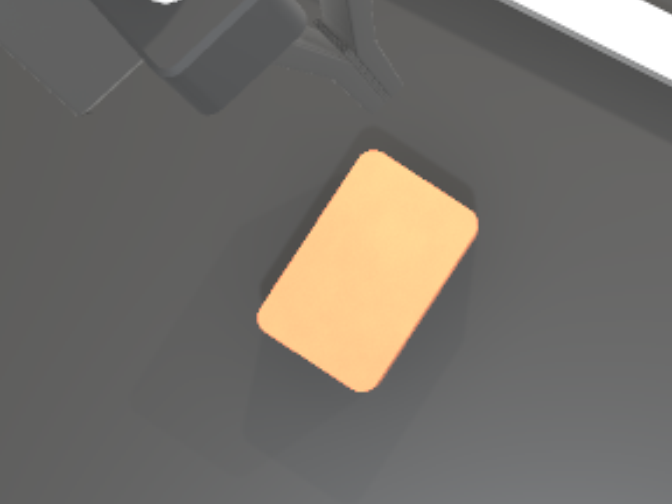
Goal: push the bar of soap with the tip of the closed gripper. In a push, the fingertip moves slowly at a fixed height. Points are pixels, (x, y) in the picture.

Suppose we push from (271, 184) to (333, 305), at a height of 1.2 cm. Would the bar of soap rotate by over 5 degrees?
Yes.
